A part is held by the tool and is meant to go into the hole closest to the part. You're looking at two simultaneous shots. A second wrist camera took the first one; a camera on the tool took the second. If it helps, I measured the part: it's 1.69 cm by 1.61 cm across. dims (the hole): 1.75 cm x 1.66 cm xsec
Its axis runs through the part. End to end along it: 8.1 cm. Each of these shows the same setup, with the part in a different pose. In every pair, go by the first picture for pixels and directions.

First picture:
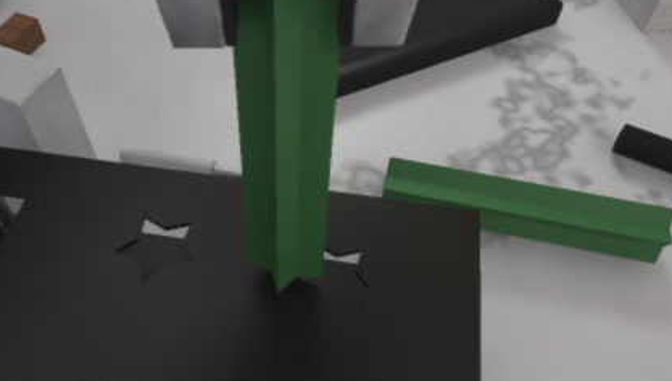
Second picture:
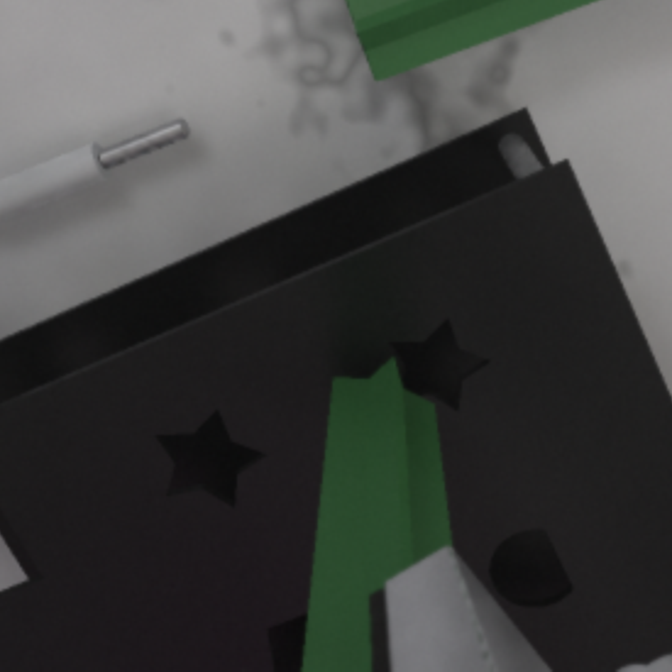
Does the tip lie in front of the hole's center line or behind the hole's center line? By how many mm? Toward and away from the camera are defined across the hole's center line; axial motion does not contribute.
0.6 mm behind

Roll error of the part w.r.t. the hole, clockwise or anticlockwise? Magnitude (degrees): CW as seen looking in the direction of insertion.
3° clockwise
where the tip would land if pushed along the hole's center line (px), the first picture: x=287, y=268

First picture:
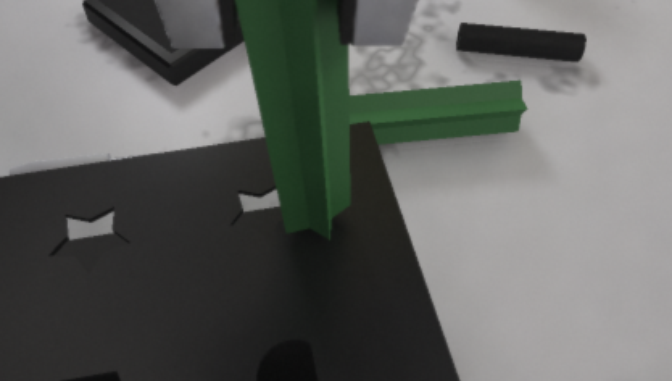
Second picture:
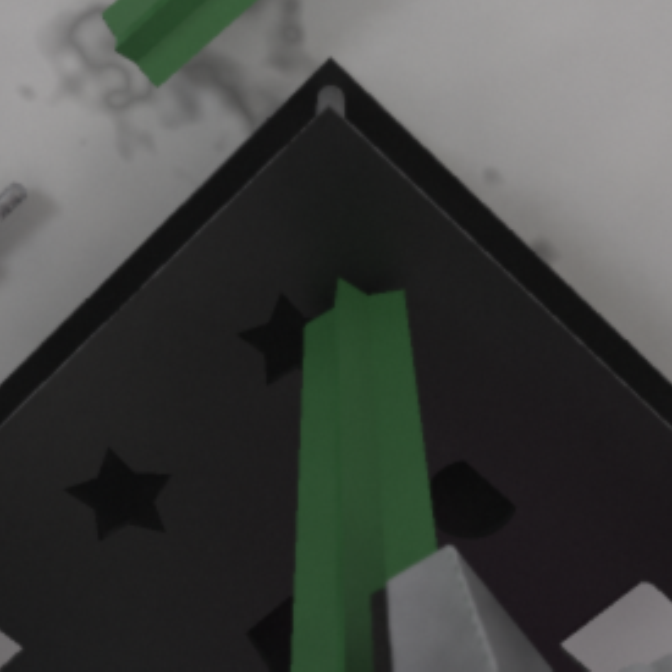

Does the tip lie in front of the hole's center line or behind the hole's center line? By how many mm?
2.5 mm in front

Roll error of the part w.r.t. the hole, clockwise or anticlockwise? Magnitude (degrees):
14° anticlockwise
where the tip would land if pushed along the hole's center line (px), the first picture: x=313, y=216

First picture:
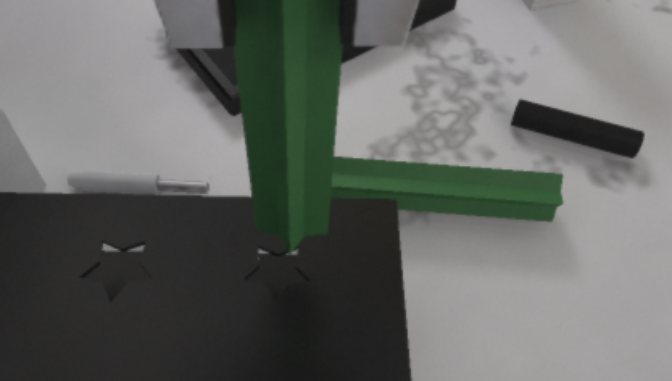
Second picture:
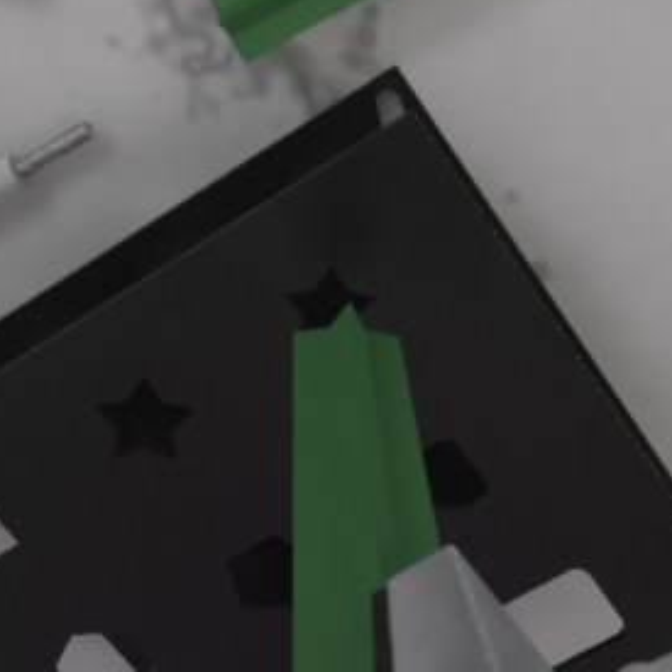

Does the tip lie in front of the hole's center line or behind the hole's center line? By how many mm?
2.0 mm behind

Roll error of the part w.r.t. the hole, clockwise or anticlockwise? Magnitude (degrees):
2° clockwise
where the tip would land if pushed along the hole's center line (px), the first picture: x=292, y=263

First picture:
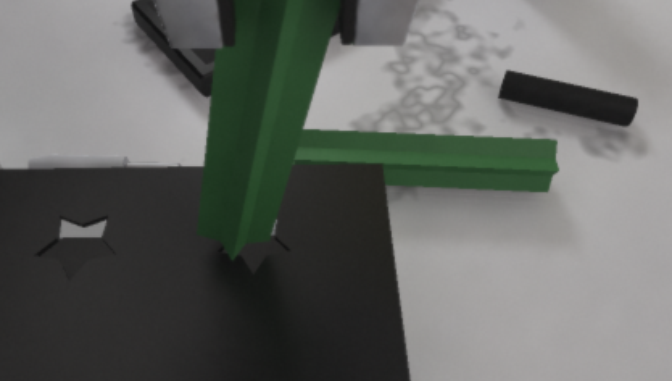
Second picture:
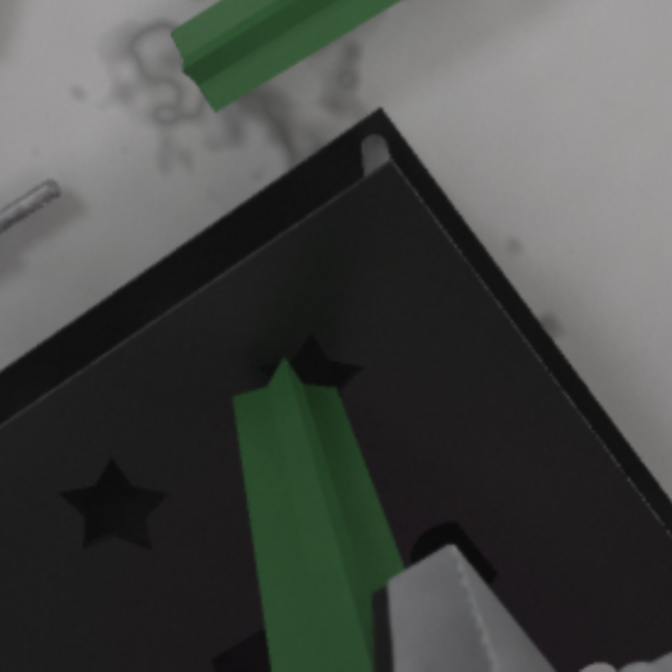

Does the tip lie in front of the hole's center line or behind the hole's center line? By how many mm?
1.4 mm behind

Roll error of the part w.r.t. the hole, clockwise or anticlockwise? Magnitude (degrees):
0°
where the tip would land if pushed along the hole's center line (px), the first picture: x=235, y=238
